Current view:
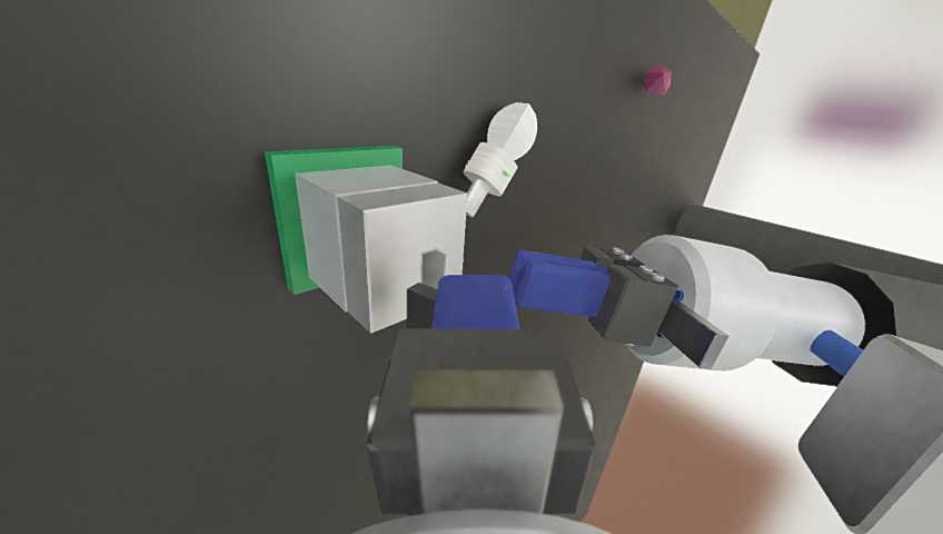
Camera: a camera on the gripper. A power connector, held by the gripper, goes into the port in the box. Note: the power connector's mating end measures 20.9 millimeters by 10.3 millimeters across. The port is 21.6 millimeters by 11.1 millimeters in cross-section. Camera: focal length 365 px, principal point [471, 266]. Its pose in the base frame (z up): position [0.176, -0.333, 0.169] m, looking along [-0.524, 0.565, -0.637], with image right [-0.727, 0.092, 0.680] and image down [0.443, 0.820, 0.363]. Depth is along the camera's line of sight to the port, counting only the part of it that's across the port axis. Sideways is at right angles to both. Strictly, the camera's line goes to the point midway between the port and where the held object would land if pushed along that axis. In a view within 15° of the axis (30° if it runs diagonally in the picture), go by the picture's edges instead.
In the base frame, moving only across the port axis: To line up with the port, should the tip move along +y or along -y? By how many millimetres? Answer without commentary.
1.4 mm +y

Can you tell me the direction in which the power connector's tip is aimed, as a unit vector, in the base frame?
[0.24, -0.05, -0.97]

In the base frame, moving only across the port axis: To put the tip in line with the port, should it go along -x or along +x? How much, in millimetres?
17.8 mm -x

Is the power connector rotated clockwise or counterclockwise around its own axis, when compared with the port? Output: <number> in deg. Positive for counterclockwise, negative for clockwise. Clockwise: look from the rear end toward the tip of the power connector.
-1

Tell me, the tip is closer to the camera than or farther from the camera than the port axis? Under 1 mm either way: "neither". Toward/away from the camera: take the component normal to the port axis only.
Closer

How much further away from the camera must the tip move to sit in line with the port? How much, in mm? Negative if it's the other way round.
11.0

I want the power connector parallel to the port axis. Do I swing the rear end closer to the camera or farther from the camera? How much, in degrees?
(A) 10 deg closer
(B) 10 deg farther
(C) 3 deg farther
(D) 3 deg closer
A

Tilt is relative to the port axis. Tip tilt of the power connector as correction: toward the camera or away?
As correction, the tip should be tilted 10° away from the camera.

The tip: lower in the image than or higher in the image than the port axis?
Lower

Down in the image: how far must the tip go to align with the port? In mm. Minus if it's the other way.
-14.0

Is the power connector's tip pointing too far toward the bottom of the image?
Yes

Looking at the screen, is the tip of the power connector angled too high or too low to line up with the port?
Too low

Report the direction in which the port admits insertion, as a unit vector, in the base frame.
[0.00, 0.00, -1.00]

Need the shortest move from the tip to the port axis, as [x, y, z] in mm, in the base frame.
[-17.8, 1.4, 0.0]

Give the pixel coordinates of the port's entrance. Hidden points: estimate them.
[433, 275]

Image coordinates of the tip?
[415, 309]

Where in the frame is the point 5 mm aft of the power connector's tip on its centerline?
[427, 314]

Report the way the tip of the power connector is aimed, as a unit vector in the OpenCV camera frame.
[-0.84, -0.29, 0.46]

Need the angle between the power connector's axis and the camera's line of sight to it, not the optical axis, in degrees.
57

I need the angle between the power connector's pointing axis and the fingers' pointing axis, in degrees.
57

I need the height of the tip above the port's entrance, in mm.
13.1

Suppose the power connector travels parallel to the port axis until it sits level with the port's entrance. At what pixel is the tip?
[395, 294]
